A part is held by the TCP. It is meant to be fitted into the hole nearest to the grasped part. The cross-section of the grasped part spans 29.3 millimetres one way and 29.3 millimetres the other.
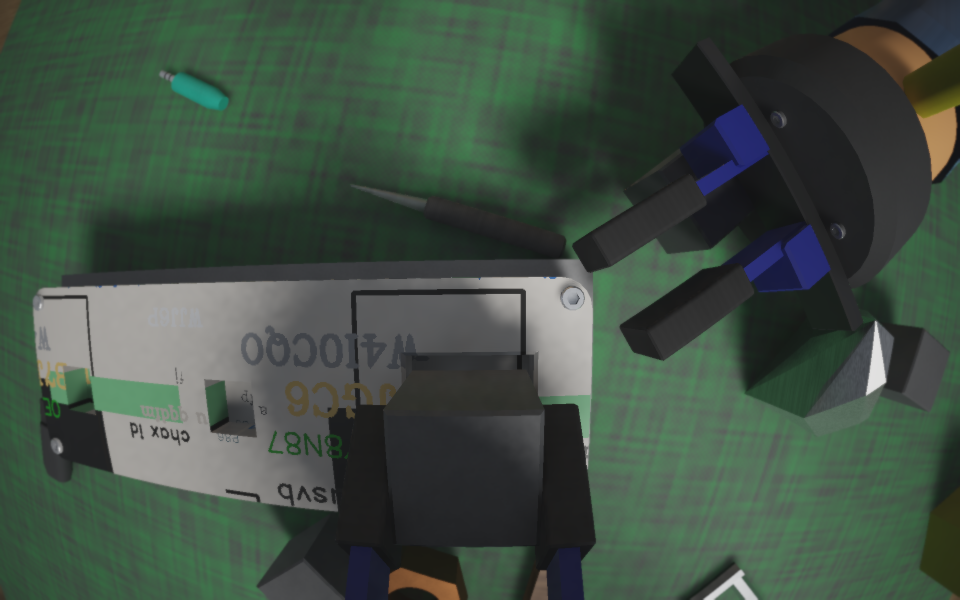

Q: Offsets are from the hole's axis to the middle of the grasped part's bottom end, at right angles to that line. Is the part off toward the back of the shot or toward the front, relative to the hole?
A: Toward the back
